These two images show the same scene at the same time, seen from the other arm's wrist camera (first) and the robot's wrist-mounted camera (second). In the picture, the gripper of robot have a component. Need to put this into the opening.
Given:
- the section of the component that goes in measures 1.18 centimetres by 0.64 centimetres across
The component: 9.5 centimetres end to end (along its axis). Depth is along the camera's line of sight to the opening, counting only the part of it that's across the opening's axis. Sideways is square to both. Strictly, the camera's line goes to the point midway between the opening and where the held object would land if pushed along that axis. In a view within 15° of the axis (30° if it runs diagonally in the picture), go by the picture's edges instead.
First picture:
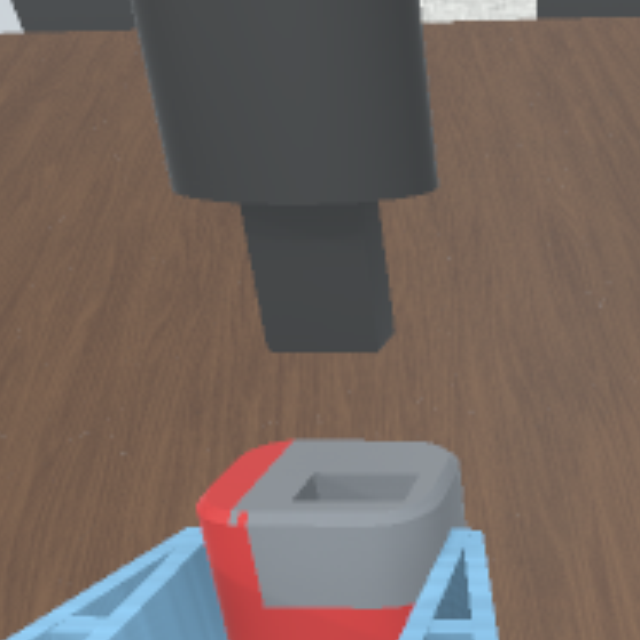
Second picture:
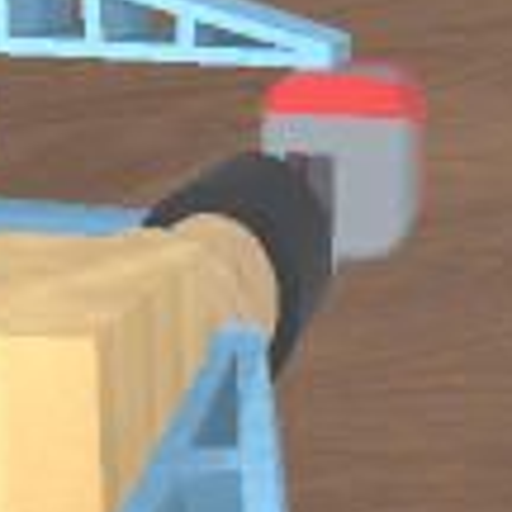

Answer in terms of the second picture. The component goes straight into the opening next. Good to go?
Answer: Yes. It's lined up and straight, so guide it straight in.
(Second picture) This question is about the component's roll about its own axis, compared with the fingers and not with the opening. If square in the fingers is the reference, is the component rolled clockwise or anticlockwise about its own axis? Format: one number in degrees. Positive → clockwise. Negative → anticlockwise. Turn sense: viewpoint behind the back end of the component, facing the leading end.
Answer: 3
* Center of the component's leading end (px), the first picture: (333, 343)
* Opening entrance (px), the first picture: (357, 487)
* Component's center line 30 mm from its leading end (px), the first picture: (286, 44)
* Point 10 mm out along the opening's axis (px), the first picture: (345, 408)
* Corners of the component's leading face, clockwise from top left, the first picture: (270, 351), (291, 334), (392, 335), (377, 353)
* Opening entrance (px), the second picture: (310, 195)
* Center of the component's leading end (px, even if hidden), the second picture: (285, 221)
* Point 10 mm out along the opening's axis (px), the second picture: (295, 210)
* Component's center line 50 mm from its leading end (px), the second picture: (174, 339)
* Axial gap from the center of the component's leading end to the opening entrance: 17.6 mm
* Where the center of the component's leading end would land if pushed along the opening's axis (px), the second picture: (311, 193)
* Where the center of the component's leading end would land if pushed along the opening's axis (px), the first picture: (356, 486)
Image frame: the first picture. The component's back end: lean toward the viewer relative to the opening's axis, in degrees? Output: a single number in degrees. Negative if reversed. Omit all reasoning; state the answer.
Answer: 0
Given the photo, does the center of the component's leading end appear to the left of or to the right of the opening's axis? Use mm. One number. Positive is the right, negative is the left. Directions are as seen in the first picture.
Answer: -0.2
